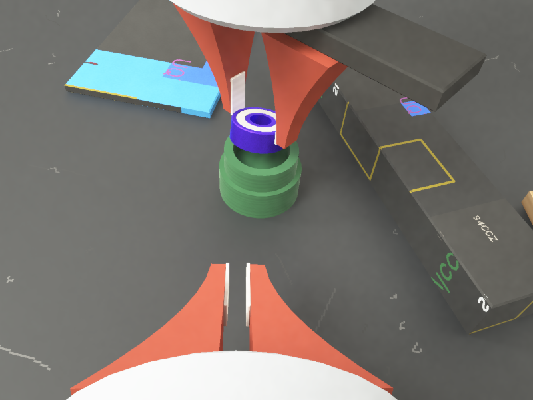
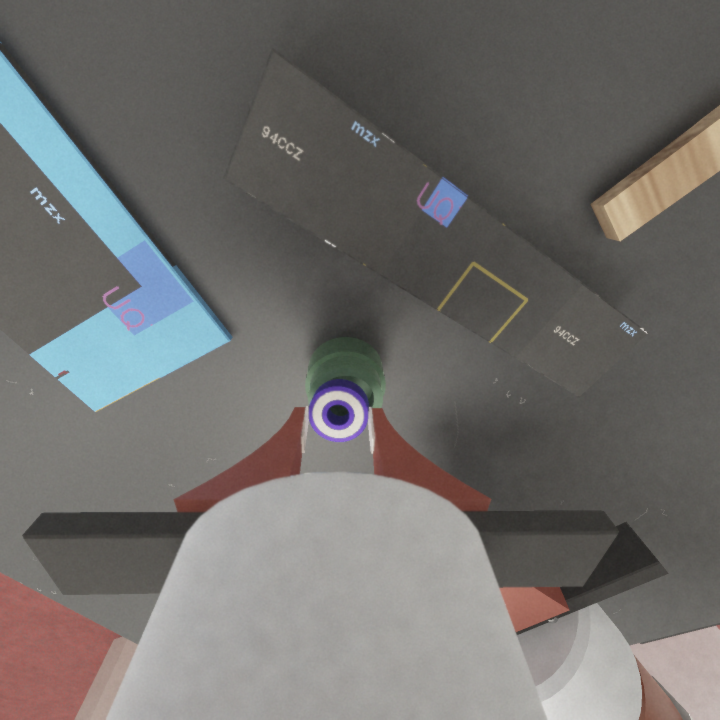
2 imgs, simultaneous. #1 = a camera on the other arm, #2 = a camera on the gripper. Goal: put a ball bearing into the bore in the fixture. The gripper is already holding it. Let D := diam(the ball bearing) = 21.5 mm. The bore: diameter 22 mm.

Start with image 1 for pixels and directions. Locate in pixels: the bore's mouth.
x=261, y=148
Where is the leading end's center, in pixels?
x=258, y=138
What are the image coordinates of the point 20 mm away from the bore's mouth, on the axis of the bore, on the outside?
x=264, y=106
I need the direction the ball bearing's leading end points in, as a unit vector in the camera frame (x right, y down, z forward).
[-0.13, 0.80, 0.58]
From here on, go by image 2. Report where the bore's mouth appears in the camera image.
x=345, y=400
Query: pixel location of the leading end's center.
x=340, y=406
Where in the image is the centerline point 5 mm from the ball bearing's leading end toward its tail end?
x=339, y=411
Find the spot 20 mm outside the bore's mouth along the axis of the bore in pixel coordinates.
x=346, y=435
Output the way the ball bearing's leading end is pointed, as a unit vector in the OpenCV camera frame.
[0.04, -0.27, 0.96]
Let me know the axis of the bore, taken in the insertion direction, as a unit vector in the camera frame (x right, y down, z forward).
[-0.04, -0.48, 0.87]
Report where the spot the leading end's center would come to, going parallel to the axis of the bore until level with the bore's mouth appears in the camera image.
x=340, y=400
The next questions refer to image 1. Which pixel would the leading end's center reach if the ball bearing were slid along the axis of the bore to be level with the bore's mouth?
x=257, y=146
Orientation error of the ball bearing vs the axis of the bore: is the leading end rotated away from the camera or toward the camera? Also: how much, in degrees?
Toward, 13.3 degrees
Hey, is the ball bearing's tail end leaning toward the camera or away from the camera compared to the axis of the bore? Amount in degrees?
Away, 13.3 degrees
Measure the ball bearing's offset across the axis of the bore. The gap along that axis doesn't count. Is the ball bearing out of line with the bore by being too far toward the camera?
No
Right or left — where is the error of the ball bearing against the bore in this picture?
Left
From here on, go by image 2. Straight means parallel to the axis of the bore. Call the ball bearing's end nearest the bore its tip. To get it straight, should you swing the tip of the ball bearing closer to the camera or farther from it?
closer
